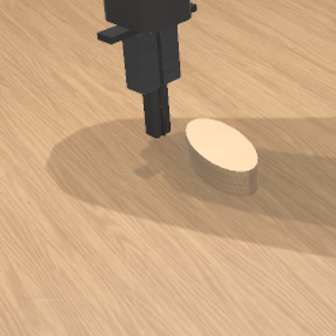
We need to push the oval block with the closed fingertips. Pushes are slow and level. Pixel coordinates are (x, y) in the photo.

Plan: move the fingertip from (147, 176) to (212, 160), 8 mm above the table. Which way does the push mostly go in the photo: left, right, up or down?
right

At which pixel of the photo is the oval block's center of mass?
(221, 155)

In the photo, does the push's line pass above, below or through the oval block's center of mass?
Through it

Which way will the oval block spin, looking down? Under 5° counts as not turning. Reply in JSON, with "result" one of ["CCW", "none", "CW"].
{"result": "none"}
